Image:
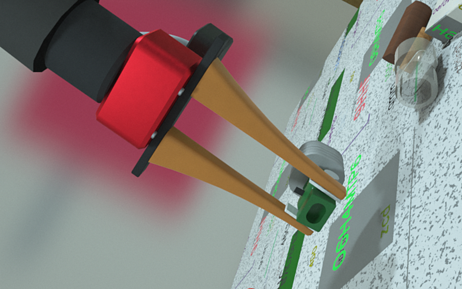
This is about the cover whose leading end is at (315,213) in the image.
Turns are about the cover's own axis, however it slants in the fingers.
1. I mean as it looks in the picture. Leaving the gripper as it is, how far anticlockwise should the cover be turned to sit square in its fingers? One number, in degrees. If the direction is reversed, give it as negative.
-7.5
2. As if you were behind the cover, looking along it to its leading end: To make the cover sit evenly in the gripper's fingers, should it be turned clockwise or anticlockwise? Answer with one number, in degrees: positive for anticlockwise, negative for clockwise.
+7.5
